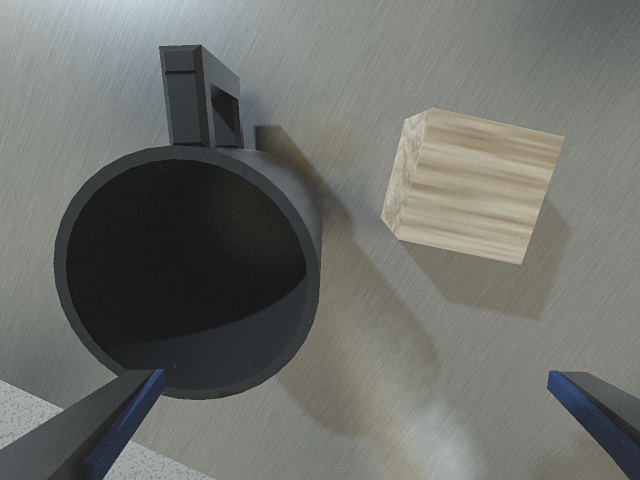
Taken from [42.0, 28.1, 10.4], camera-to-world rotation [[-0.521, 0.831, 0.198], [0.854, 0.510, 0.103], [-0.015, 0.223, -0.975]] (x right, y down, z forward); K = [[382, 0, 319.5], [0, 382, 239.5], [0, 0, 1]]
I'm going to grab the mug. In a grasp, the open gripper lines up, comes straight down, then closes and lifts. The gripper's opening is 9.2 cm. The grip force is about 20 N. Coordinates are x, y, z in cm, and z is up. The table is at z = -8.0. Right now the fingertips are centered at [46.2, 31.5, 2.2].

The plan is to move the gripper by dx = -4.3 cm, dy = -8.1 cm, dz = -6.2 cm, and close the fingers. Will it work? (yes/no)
yes

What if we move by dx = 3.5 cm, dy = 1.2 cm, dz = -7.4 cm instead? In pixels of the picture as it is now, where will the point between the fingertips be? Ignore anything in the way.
[324, 355]

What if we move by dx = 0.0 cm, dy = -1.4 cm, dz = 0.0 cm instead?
[304, 349]

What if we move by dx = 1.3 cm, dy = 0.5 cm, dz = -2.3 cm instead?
[340, 374]

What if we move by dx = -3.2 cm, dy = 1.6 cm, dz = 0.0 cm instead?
[488, 304]

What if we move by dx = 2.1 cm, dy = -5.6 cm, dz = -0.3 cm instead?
[115, 327]

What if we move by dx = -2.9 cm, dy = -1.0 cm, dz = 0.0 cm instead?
[387, 261]

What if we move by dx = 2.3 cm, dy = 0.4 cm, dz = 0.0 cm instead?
[320, 455]
